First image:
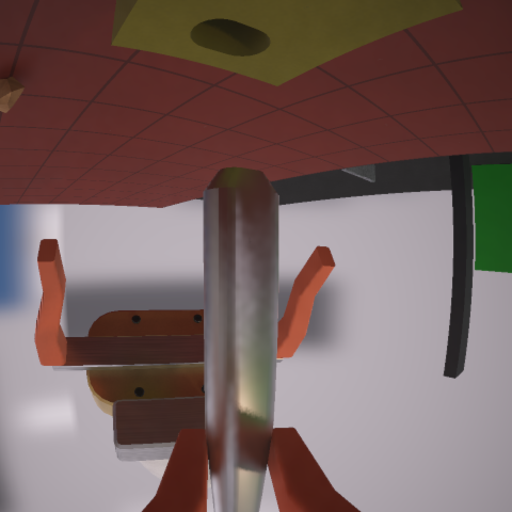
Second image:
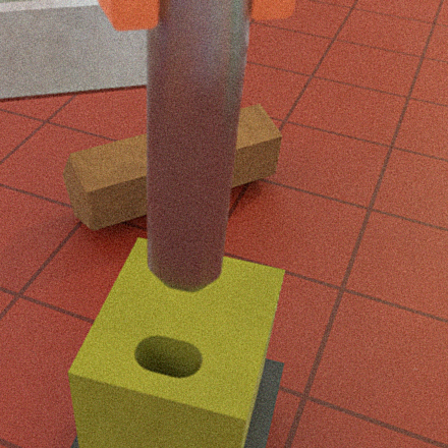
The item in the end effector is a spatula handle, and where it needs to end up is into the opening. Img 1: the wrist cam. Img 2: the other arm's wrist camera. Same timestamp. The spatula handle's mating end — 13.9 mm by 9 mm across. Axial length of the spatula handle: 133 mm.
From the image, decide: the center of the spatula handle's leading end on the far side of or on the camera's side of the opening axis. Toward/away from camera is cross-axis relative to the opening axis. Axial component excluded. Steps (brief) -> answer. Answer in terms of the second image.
The second image: leading end at (183, 280), opening at (168, 356)
The first image: leading end at (241, 172), opening at (231, 38)
Let g be the gap along the axis, d the offset away from the second image's camera, and s the offset to the right in the second image
s ≈ 2.3 mm
In the second image it looks 14.3 mm out along the axis: 0.63 g + 0.78 d - 0.01 s = 14.3
In the first image it looks 23.4 mm out along the axis: 0.82 g - 0.54 d + 0.19 s = 23.4
Solving: g = 26.2 mm, d = -2.8 mm
So: Camera's side

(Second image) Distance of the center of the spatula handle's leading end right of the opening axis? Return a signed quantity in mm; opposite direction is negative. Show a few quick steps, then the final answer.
Leading end at (183, 280), opening at (168, 356)
Gap along the axis ≈ 26.3 mm
Pushed straight in, it lands at (178, 366)
Its miss has a component of 10.6 px right
Scale that way ≈ 4.53 px/mm
Offset = 10.6 / 4.53 = 2.3 mm
So: 2.3

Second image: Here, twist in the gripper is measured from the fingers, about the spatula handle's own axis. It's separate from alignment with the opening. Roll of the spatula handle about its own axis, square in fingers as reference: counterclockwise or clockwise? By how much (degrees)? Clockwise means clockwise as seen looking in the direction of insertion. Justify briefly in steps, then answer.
Across its leading end, its midline runs from (162, 276) to (205, 285)
Square in the fingers, that would run from (162, 284) to (204, 277)
So it's rolled about 28° clockwise
So: 28° clockwise

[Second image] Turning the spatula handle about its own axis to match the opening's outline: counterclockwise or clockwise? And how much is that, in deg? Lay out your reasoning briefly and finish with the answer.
Across its leading end, its midline runs from (162, 276) to (205, 285)
Matched to the opening, that would run from (162, 275) to (205, 285)
So it's rolled about 2° counterclockwise
So: 2° clockwise

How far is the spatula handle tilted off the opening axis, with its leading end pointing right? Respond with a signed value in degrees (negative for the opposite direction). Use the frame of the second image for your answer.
0
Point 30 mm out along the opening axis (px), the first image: (234, 188)
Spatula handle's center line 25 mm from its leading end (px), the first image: (241, 313)
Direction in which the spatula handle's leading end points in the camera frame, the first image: [0.00, -0.99, -0.16]
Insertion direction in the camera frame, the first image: [-0.01, -0.99, -0.16]
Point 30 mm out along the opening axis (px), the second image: (172, 255)
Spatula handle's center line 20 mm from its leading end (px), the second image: (188, 194)
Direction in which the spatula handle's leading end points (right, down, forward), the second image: [-0.03, 0.68, 0.73]
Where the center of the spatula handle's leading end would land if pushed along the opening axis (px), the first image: (238, 47)
